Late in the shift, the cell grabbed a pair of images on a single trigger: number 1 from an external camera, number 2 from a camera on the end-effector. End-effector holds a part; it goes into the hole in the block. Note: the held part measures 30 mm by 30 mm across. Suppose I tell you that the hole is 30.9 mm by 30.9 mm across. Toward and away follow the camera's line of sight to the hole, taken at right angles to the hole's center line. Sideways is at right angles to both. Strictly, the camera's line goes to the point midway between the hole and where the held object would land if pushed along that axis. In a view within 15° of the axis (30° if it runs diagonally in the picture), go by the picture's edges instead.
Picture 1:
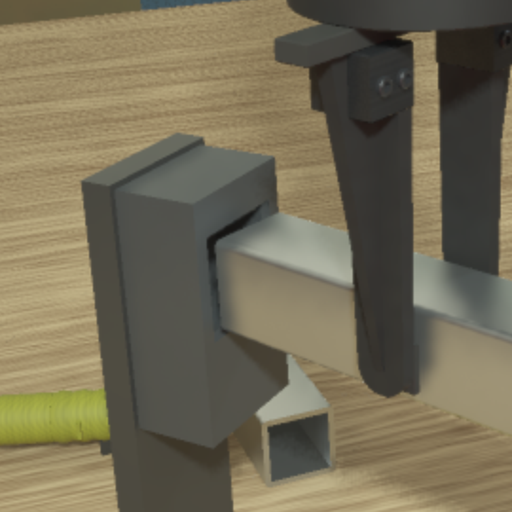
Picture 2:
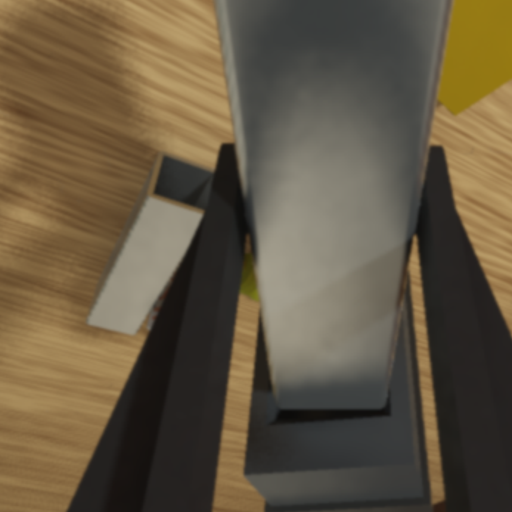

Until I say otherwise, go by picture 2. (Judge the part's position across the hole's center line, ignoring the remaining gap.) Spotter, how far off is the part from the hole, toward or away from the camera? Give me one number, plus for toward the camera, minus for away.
+1.9 mm
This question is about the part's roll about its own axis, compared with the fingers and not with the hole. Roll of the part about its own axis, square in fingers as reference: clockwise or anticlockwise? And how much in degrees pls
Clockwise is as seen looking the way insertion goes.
0.0°
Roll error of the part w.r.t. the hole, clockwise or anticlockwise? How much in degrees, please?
0.0°
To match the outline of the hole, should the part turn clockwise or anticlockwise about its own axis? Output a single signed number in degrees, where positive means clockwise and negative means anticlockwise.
0.0
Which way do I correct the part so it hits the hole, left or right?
left
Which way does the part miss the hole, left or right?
right
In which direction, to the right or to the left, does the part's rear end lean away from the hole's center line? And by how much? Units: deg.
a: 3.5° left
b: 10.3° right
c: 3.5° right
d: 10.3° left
b
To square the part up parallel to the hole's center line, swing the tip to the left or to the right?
right
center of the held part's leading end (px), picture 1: (252, 270)
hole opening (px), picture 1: (242, 269)
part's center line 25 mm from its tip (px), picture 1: (313, 290)
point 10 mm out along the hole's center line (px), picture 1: (269, 275)
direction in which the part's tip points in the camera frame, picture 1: [-0.78, -0.21, 0.60]
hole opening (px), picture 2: (328, 361)
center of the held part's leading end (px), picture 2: (330, 357)
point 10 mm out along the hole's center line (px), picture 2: (321, 345)
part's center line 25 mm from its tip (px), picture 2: (331, 310)
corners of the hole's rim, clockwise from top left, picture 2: (279, 320), (378, 310), (383, 409), (272, 417)
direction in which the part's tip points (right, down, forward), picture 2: [-0.02, 0.67, 0.74]
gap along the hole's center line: 0.51 cm
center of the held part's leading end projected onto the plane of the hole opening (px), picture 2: (334, 365)
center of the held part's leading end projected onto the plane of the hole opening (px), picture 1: (239, 267)
